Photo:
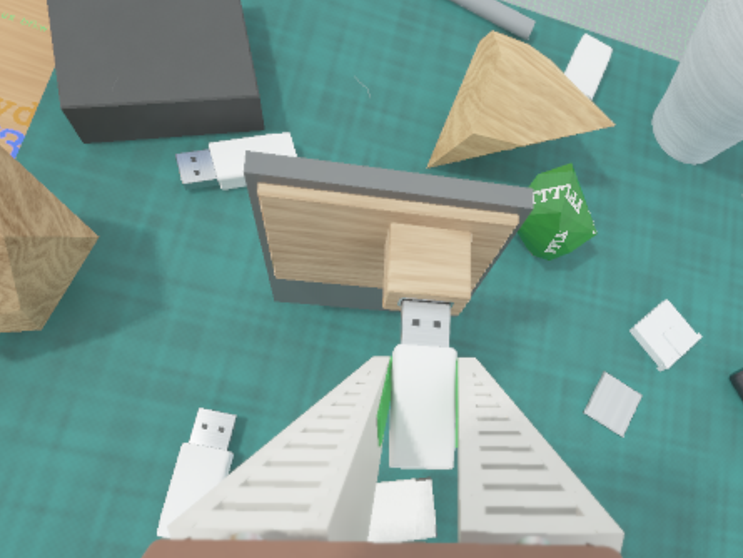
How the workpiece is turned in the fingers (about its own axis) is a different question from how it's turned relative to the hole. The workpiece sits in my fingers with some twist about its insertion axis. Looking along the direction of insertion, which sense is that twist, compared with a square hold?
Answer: Clockwise
